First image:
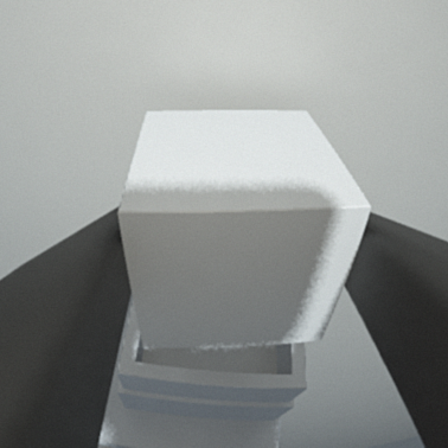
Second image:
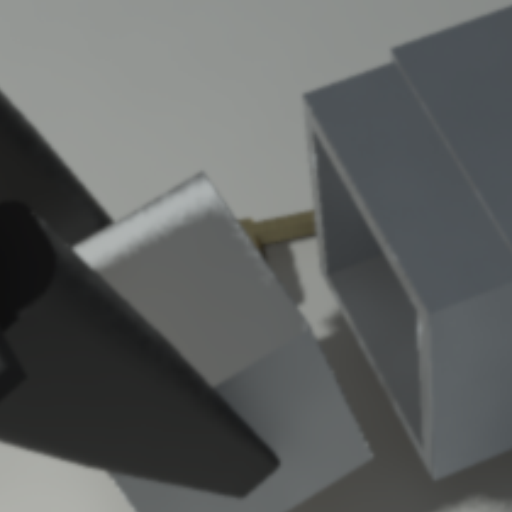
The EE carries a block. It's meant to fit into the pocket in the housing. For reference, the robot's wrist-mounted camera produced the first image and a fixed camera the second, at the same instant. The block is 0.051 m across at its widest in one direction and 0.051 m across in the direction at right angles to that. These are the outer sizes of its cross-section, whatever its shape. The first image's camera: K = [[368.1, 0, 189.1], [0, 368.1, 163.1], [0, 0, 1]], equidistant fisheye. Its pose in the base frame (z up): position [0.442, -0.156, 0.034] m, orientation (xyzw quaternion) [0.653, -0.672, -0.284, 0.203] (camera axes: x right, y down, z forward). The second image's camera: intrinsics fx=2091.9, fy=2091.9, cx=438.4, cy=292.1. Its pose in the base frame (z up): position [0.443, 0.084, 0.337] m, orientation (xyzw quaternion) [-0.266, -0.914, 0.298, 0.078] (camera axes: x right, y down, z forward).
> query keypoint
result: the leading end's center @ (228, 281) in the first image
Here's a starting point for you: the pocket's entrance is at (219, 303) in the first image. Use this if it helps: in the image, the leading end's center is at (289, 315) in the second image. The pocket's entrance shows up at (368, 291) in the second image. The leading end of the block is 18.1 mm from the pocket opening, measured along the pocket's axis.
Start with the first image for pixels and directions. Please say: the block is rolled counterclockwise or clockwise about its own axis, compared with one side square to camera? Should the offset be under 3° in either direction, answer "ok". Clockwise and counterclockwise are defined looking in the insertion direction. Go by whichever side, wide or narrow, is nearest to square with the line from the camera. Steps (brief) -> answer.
Across its leading end, its midline runs from (150, 282) to (303, 277)
Square to the camera, that would run from (151, 274) to (305, 285)
So it's rolled about 7° counterclockwise
=> Counterclockwise
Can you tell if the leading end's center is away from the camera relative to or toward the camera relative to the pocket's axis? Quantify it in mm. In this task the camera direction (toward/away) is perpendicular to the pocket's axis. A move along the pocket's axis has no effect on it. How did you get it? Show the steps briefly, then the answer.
The first image: leading end at (228, 281), pocket at (219, 303)
The second image: leading end at (289, 315), pocket at (368, 291)
Let g be the gap along the axis, d the offset away from the first image's camera, and s the offset to the right in the first image
s ≈ 1.0 mm
In the first image it looks 7.7 mm out along the axis: 0.48 g + 0.88 d - 0.01 s = 7.7
In the second image it looks 17.6 mm out along the axis: 0.98 g + 0.19 d + 0.08 s = 17.6
Solving: g = 18.1 mm, d = -1.1 mm
=> 1.1 mm toward
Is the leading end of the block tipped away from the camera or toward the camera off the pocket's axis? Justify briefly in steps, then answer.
If it were straight, the block would be seen about 32° from end-on
It's seen about 42° from end-on
Its tail end leans 42 - 32 = 10° away from the camera, so its leading end points toward the camera
=> Toward
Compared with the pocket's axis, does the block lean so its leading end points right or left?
Right
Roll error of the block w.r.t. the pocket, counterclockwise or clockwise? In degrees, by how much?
5° counterclockwise
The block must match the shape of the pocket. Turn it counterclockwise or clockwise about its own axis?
Clockwise
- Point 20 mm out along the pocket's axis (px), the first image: (226, 275)
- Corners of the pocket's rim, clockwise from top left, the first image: (158, 239), (285, 251), (292, 374), (135, 361)
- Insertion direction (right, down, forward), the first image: [-0.06, 0.75, 0.65]
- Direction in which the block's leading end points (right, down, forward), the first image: [0.02, 0.87, 0.50]
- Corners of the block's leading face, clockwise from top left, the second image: (203, 170), (311, 327), (374, 457), (270, 305)
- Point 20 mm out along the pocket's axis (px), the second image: (283, 324)
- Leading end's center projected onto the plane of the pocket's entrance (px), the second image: (366, 285)
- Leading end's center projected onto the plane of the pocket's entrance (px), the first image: (221, 306)
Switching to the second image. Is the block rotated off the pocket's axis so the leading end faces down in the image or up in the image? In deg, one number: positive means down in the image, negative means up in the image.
-10
